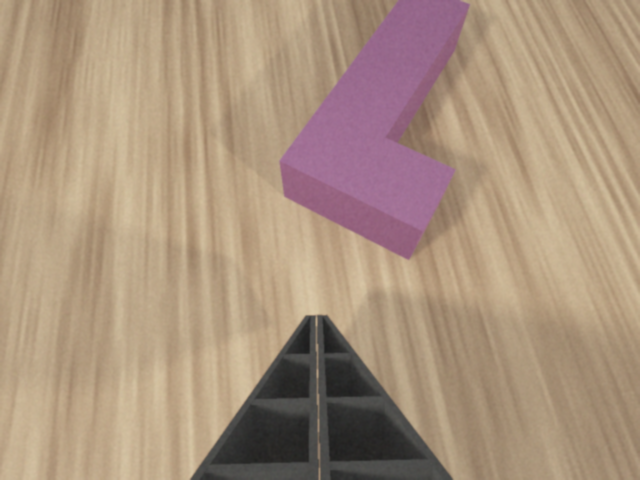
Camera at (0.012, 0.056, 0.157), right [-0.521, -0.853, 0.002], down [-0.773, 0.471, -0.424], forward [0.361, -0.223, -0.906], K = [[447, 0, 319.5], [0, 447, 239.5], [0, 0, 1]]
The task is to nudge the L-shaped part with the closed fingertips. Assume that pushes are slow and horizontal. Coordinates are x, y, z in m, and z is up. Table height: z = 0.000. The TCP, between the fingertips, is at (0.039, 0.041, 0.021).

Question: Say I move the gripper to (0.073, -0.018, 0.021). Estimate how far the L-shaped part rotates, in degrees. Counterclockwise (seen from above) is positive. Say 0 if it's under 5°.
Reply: 10

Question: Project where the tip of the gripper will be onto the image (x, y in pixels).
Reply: (406, 172)

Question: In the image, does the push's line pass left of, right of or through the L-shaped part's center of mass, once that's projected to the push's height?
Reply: Right of it
